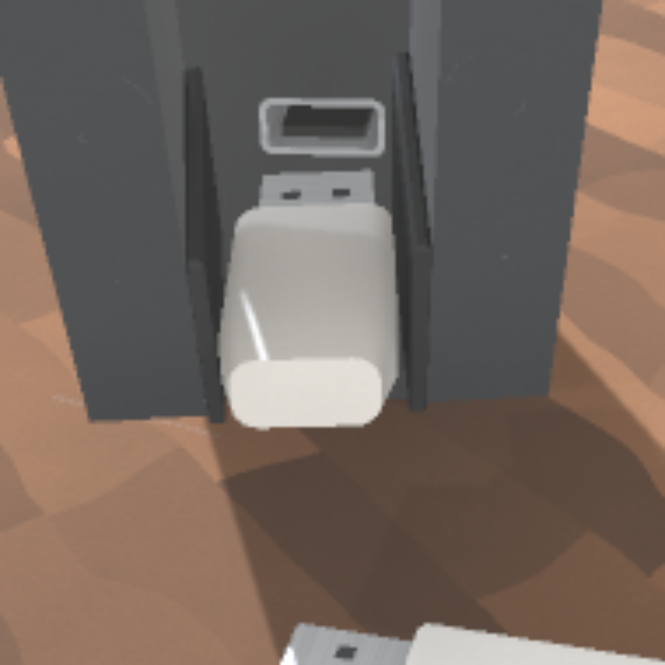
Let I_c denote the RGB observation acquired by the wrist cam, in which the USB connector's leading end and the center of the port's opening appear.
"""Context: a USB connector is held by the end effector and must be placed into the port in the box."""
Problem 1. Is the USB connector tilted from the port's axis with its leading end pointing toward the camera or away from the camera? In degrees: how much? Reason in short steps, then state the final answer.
If it were straight, the USB connector would be seen about 27° from end-on
It's seen about 25° from end-on
Its rear end leans 27 - 25 = 2° toward the camera, so its leading end points away from the camera
Answer: away, 2 degrees
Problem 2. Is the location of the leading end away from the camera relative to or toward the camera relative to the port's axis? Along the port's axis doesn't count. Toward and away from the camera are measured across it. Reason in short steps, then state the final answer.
Leading end at (318, 190), port at (322, 127)
Gap along the axis ≈ 9.1 mm
Pushed straight in, it lands at (329, 155)
Its miss has a component of 24.6 px away from the camera
Scale that way ≈ 8.13 px/mm
Offset = 24.6 / 8.13 = 3.0 mm
Answer: away
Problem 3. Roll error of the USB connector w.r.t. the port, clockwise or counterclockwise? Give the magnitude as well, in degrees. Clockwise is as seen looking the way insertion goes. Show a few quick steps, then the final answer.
Across its leading end, its midline runs from (264, 192) to (373, 188)
Matched to the port, that would run from (263, 191) to (373, 189)
So it's rolled about 1° counterclockwise
Answer: counterclockwise, 1 degree
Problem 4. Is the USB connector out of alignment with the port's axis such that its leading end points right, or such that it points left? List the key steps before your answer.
Leading end at (318, 190)
30 mm back along its center line: (309, 327)
If it were straight, that would be at (273, 326)
The difference has a component of 33.9 px right
At about 10.51 px/mm, that's 33.9 / 10.51 = 3.2 mm
Its rear end leans asin(3.2 / 30) = 6° that way, so its leading end points left
Answer: left
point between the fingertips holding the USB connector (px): (311, 321)
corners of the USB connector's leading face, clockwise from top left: (262, 173), (372, 169), (374, 206), (265, 211)
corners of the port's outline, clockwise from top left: (266, 104), (378, 107), (378, 149), (267, 147)
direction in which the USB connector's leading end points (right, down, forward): [0.08, -0.56, 0.82]
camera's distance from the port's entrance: 19.6 cm
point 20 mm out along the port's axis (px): (295, 205)
